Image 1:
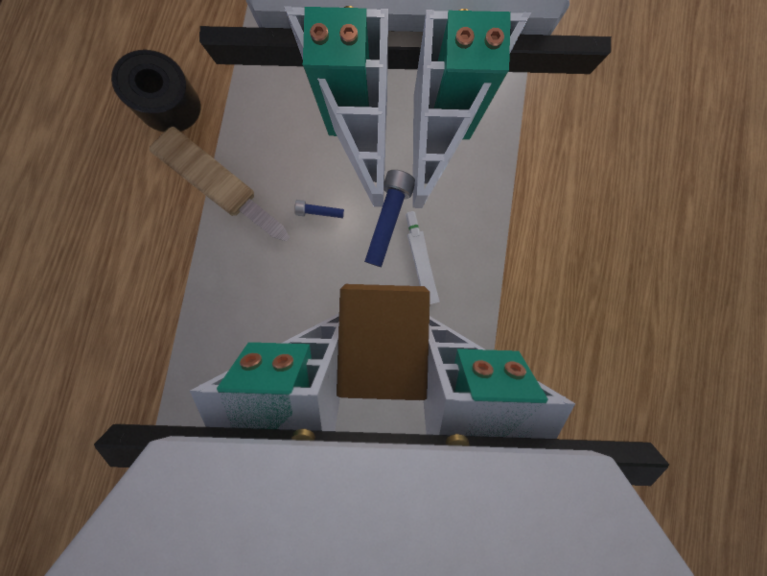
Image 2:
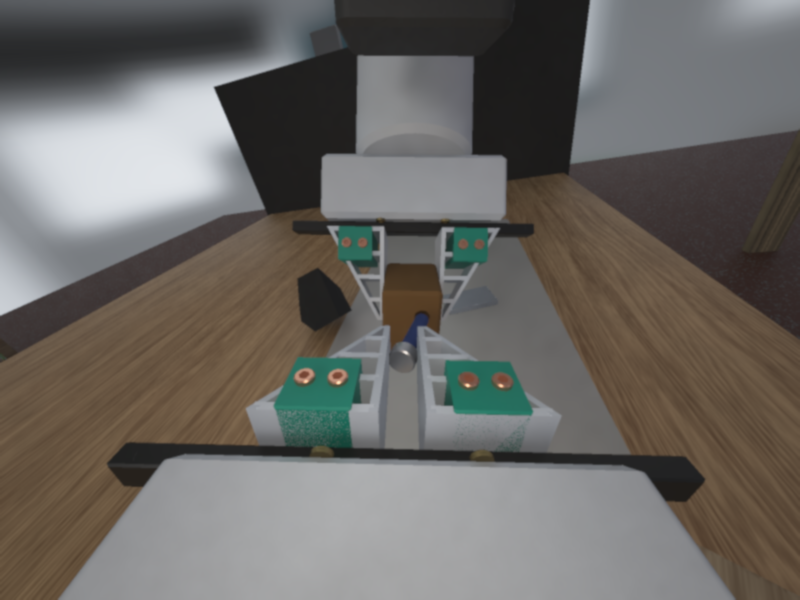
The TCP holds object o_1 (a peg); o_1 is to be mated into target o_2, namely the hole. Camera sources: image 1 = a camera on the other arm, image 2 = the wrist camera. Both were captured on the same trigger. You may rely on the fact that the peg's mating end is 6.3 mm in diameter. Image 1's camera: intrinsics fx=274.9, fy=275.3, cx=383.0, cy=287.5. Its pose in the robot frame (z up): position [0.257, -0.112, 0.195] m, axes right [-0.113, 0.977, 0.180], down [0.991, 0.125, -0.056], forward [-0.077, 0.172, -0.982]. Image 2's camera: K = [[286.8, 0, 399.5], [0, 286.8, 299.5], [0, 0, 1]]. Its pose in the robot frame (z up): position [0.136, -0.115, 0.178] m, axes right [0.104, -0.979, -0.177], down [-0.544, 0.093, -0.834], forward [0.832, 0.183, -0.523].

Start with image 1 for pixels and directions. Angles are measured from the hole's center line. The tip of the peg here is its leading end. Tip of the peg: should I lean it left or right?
Right.
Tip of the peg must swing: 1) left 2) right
2
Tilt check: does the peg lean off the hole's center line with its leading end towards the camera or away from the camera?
away
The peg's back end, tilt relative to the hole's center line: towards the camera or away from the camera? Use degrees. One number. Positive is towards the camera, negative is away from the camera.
+3.4
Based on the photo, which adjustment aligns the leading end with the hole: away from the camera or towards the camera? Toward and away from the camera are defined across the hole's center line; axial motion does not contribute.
away
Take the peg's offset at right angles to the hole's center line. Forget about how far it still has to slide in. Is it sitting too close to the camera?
Yes
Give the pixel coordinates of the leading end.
(372, 264)
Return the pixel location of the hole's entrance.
(370, 285)
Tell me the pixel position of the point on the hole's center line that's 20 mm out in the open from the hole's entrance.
(372, 230)
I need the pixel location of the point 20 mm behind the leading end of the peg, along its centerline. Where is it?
(391, 209)
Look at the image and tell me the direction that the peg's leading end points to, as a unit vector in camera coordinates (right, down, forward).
[-0.31, 0.95, 0.03]
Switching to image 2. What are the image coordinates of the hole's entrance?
(422, 317)
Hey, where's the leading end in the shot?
(421, 319)
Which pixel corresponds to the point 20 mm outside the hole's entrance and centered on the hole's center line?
(424, 343)
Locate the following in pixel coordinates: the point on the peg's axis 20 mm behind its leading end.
(409, 344)
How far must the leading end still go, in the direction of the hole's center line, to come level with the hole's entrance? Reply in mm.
7.2 mm
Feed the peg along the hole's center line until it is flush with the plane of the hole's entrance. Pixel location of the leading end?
(421, 311)
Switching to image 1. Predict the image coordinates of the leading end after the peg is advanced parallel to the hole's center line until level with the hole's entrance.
(372, 285)
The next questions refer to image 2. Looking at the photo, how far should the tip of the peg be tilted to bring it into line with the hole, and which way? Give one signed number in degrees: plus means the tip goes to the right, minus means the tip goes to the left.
-16.2°
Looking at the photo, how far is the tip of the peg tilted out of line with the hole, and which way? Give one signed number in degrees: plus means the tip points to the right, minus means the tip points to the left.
16.2°
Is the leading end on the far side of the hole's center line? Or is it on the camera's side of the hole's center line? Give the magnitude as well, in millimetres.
3.5 mm to the camera's side
